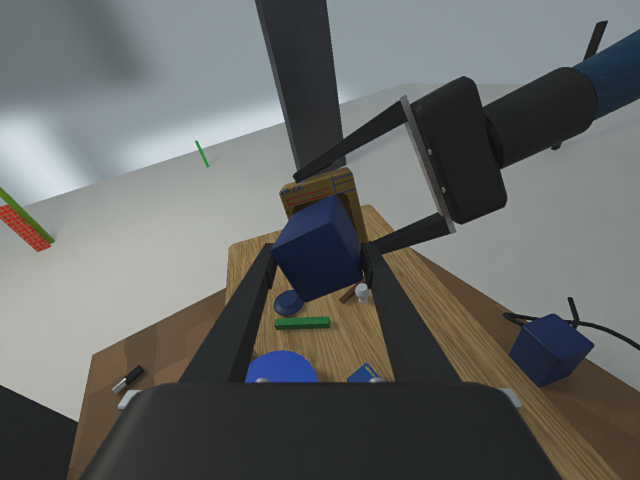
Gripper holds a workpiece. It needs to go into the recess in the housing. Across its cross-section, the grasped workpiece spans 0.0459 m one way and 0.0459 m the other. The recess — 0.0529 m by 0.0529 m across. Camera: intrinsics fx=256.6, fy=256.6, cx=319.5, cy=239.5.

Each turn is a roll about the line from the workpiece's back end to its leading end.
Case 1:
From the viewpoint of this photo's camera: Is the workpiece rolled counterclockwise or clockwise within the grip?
Counterclockwise
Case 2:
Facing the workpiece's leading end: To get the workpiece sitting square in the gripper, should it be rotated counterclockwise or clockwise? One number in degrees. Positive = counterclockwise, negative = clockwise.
28
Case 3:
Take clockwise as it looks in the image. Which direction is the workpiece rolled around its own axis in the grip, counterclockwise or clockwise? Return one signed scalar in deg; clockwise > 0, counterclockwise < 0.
-28
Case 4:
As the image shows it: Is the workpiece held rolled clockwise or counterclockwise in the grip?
Counterclockwise
